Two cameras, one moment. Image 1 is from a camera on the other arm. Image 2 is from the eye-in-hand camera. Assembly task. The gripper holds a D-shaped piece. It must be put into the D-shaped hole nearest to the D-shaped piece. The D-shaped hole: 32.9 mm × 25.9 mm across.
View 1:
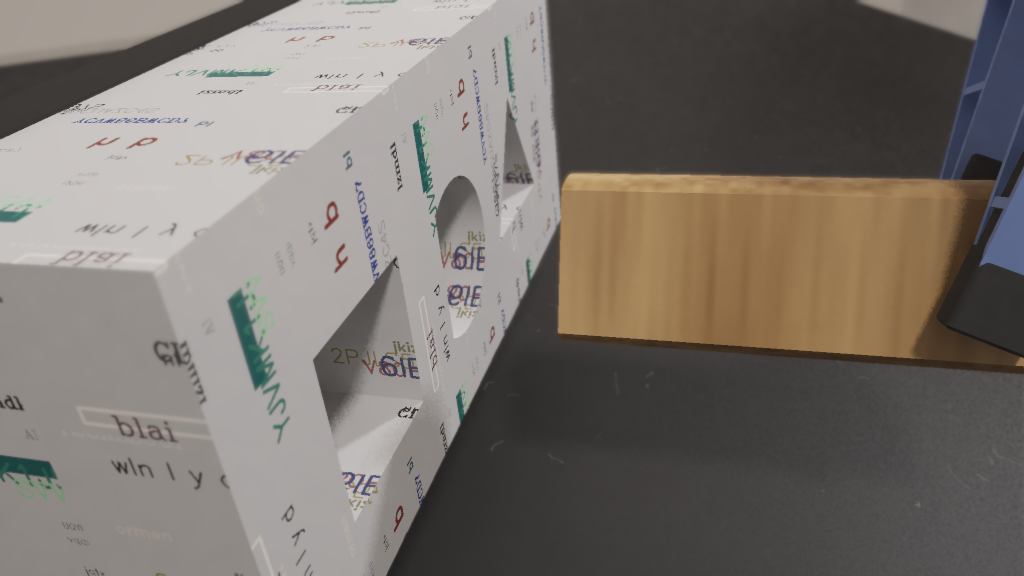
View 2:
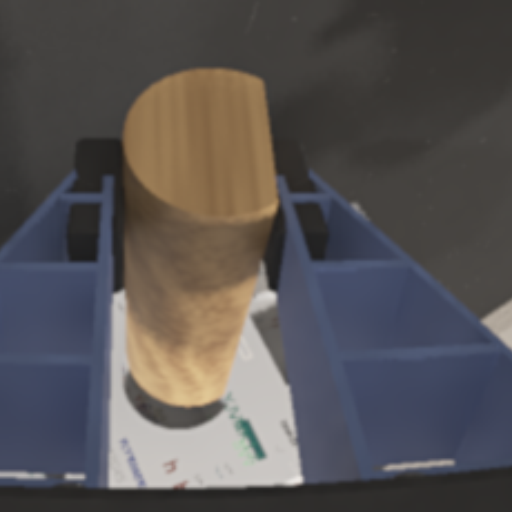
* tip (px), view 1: x=570, y=257
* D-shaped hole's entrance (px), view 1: x=460, y=257
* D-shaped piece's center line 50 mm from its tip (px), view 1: x=846, y=269
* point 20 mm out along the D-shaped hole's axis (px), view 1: x=556, y=261
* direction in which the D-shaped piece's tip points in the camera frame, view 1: [-0.96, -0.05, 0.28]
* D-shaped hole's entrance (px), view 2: x=178, y=376
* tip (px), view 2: x=186, y=348
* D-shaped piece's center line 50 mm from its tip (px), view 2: x=200, y=255
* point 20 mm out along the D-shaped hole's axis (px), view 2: x=182, y=349
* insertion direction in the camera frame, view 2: [0.00, 0.59, 0.81]
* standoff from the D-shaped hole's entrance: 23.1 mm
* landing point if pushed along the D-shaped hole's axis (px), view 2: x=182, y=379
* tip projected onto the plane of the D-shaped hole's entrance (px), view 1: x=458, y=252

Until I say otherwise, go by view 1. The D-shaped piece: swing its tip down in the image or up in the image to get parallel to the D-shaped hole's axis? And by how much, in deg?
down, 0.1°

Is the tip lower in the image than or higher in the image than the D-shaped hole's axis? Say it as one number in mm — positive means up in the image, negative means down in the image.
+0.9

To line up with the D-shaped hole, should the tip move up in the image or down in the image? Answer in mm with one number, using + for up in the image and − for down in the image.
-0.9

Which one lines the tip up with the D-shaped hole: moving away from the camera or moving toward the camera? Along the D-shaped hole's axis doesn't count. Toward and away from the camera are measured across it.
away

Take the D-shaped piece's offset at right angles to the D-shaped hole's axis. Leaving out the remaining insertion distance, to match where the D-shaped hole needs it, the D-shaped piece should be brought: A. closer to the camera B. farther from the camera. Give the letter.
B

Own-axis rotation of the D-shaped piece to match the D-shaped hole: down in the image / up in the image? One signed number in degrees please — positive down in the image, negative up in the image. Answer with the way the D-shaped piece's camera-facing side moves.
+22.4

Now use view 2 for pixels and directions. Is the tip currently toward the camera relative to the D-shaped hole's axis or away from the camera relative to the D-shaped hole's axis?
toward

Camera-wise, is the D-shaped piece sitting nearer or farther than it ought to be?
nearer

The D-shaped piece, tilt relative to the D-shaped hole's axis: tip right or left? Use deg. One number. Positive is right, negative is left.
-0.2
